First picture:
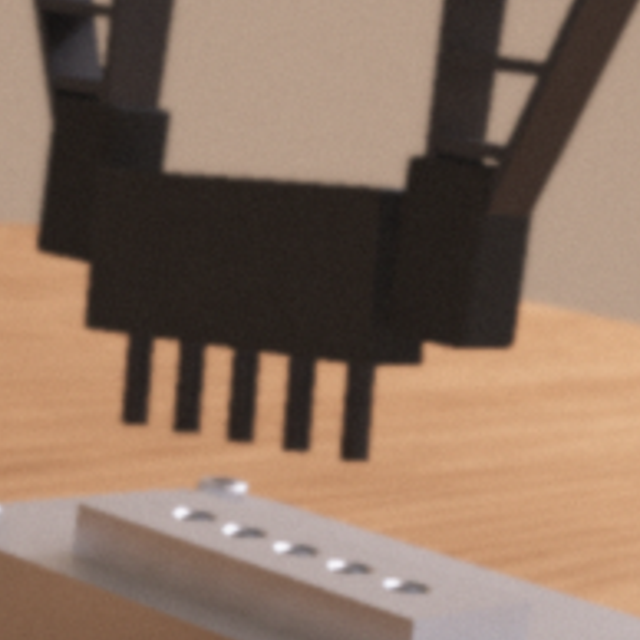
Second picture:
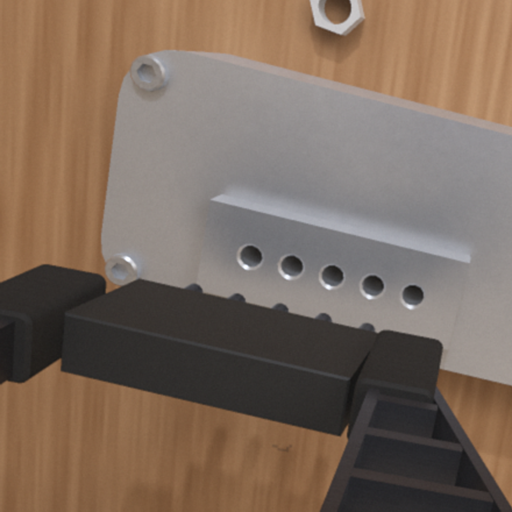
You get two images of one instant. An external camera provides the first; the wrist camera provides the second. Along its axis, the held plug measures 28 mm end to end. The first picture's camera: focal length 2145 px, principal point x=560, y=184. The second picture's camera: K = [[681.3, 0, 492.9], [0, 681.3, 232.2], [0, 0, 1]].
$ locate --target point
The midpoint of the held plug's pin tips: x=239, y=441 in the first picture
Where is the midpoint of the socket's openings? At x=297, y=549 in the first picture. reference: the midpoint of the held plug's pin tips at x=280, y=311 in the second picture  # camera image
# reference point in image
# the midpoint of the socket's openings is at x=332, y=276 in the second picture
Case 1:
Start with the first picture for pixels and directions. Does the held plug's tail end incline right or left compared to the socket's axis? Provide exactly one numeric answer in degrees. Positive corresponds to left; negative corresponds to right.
+3

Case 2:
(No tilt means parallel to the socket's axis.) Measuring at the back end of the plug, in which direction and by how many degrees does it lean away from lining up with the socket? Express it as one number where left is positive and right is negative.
+3°

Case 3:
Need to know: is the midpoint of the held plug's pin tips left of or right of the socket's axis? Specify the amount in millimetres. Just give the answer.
8 mm left

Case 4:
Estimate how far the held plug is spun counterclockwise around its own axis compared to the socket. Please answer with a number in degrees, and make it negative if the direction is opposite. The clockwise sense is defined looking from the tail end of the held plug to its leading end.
+3

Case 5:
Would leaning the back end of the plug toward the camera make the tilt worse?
No

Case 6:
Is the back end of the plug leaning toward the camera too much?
No
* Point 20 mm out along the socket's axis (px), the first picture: x=322, y=366
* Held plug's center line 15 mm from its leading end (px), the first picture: x=250, y=301
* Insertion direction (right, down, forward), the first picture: [-0.14, 0.99, 0.04]
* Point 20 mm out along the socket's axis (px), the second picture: x=304, y=312
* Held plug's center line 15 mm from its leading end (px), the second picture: x=243, y=341
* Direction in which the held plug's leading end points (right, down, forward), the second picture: [0.08, -0.20, 0.98]
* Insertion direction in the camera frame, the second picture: [0.00, -0.23, 0.97]
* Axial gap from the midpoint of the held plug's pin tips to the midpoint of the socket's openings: 11 mm
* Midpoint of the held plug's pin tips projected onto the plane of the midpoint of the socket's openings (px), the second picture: x=297, y=292
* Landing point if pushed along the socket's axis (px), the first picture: x=226, y=540
